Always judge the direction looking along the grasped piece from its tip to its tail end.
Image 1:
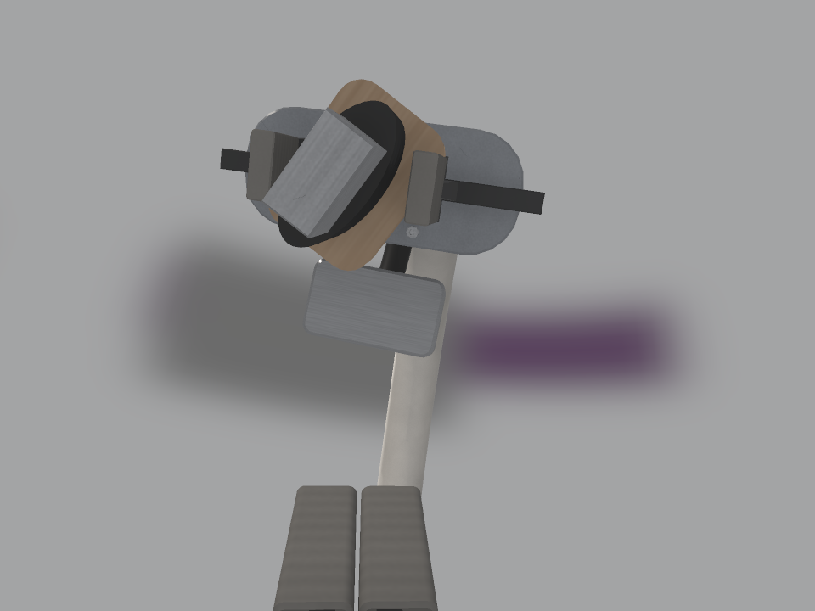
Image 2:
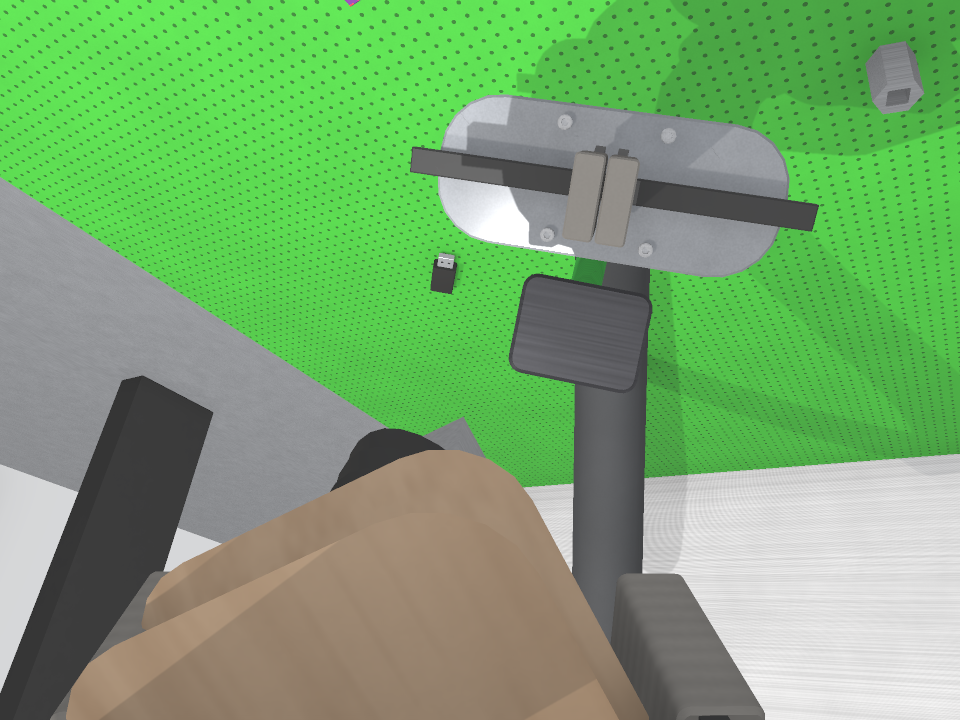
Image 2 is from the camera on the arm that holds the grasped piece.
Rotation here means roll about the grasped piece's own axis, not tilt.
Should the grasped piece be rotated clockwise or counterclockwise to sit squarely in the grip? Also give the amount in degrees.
Counterclockwise, 30°

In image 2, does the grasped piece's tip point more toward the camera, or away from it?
Away

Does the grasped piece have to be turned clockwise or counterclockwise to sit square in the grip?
Counterclockwise

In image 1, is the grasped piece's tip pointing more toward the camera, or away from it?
Toward
